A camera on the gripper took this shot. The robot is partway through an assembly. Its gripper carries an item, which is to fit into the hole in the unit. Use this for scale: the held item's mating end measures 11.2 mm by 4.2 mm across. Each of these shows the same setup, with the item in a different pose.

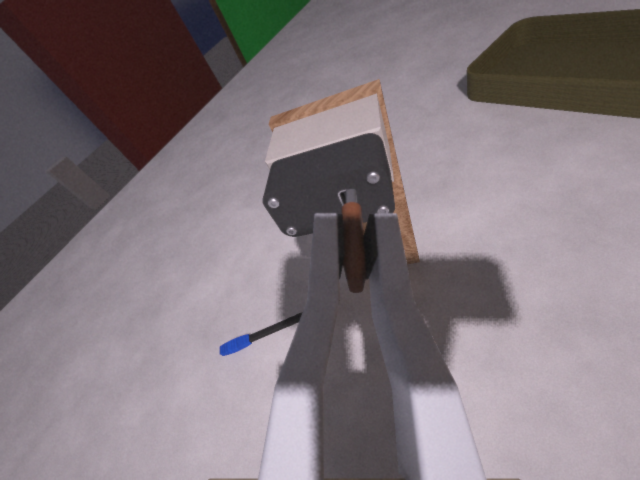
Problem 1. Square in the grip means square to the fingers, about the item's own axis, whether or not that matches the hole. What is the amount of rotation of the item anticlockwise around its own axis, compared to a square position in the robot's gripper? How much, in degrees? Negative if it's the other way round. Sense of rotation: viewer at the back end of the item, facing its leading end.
10
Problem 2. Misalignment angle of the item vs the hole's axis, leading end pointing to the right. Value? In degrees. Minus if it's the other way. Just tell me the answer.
-2
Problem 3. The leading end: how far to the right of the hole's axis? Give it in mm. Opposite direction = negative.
1.5
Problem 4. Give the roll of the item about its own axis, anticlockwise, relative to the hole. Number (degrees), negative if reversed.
-11
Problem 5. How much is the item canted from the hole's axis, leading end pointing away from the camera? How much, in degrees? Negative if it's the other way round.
-5
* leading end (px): [351, 198]
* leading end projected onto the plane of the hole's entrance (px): [351, 185]
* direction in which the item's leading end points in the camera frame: [0.02, -0.83, 0.56]

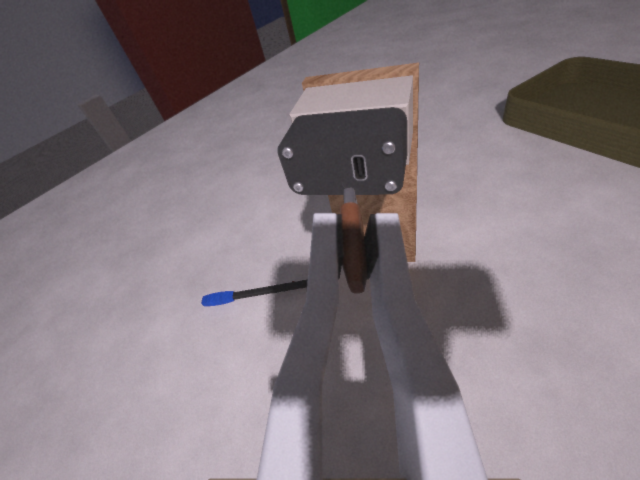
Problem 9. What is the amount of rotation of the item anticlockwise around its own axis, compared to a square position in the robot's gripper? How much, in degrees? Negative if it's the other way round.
14
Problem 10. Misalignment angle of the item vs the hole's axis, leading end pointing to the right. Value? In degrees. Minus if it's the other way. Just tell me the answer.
-15
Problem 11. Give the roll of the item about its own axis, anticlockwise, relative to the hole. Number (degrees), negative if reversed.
1
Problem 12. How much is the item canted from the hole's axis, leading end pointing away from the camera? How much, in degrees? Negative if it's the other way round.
-8
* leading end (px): [350, 196]
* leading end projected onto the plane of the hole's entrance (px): [359, 164]
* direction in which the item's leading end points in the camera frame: [0.00, -0.86, 0.51]

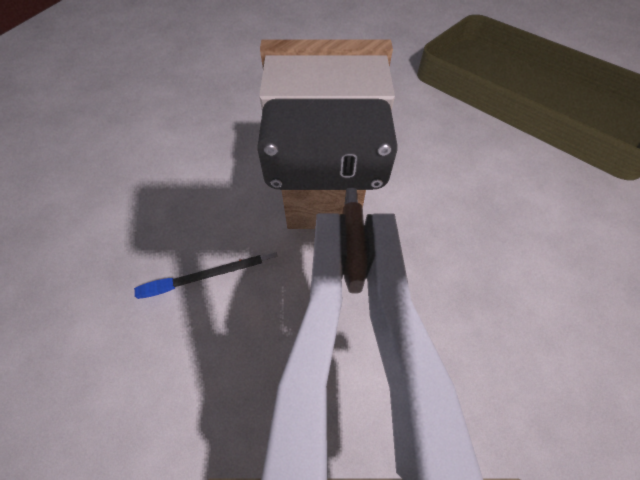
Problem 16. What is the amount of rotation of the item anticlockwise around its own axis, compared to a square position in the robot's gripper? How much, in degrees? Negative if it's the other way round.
0
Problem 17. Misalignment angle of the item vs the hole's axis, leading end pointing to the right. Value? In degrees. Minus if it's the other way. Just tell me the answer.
0
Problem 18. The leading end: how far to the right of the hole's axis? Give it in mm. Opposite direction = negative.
0.0
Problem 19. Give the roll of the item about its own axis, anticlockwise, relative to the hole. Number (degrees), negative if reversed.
0
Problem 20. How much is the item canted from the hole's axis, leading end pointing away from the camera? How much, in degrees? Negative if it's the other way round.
0
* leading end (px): [350, 196]
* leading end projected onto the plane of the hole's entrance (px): [348, 166]
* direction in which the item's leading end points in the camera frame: [0.00, -0.86, 0.51]

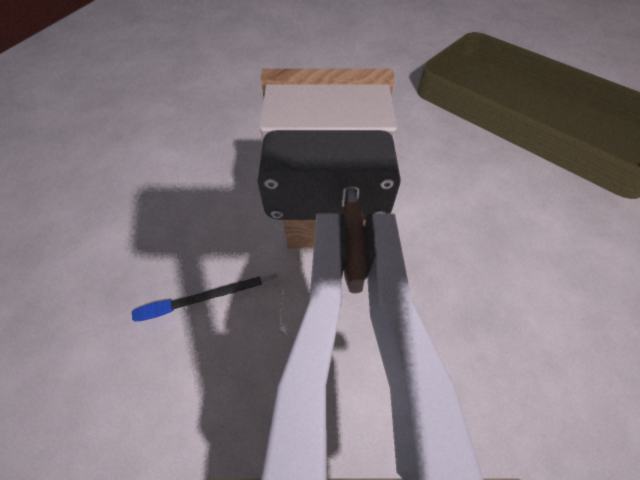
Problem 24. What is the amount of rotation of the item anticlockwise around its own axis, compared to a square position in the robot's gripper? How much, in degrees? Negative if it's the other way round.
2
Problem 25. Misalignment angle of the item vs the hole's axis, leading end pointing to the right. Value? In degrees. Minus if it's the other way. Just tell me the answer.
0
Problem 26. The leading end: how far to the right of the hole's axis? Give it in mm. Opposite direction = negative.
0.0
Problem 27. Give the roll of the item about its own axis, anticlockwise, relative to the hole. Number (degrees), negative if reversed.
2
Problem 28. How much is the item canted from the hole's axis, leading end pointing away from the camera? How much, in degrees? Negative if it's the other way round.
0
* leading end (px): [350, 197]
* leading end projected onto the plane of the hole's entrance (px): [350, 191]
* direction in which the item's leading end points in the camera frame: [0.00, -0.85, 0.53]

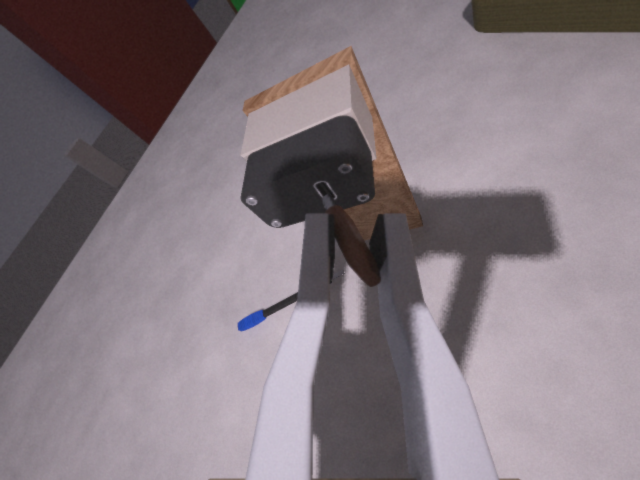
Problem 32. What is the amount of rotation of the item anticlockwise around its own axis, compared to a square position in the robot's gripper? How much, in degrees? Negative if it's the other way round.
32
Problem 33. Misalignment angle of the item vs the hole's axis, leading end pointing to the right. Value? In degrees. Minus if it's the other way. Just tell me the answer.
-20
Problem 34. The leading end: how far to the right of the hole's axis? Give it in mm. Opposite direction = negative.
2.3
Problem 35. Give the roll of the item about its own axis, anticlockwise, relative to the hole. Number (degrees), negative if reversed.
3
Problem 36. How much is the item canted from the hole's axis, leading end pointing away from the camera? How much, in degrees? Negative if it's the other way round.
9
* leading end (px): [331, 203]
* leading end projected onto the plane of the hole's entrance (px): [330, 185]
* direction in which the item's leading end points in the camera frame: [-0.32, -0.73, 0.61]

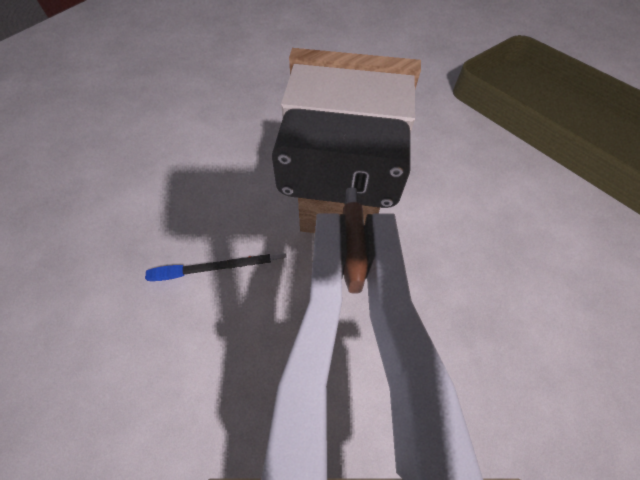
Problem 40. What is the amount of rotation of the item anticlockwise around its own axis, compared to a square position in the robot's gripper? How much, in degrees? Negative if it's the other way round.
0
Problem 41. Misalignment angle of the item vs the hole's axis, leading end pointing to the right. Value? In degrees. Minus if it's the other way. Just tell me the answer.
-8
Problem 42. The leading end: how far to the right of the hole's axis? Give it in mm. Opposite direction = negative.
-3.2
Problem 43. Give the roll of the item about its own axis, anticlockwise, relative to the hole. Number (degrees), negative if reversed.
1
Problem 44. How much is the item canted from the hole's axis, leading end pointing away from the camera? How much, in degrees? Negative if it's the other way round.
0
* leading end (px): [350, 196]
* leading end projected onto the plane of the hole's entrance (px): [353, 175]
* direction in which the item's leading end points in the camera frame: [0.00, -0.86, 0.51]

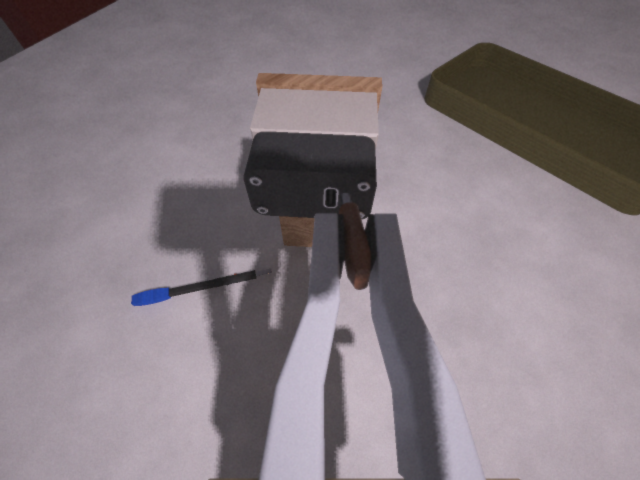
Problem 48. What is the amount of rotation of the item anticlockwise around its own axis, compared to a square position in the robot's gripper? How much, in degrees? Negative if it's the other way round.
0
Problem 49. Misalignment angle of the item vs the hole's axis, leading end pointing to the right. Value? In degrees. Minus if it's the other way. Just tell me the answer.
-9
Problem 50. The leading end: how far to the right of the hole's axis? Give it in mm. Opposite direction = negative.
5.8
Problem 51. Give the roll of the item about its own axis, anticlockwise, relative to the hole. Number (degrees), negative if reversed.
0
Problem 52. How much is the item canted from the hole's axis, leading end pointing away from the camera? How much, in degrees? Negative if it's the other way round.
11
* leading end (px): [344, 204]
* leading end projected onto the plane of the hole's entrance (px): [345, 187]
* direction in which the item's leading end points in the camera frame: [-0.09, -0.73, 0.68]

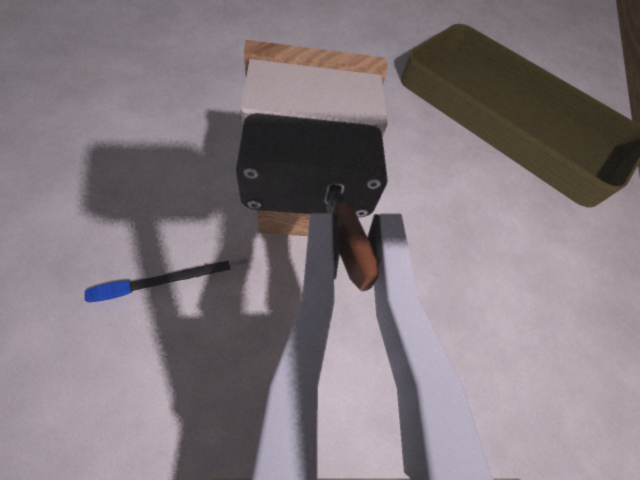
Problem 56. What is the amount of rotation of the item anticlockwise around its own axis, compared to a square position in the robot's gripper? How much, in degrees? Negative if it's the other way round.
-9
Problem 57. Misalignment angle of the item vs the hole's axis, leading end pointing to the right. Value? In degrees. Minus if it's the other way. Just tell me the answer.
-17
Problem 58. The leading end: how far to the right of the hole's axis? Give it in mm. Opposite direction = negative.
-0.4
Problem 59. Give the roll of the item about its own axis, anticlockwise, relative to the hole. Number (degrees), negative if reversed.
-3
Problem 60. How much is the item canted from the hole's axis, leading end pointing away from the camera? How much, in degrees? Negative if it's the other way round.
5
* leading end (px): [332, 199]
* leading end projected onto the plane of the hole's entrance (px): [332, 197]
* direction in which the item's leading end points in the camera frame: [-0.29, -0.80, 0.53]
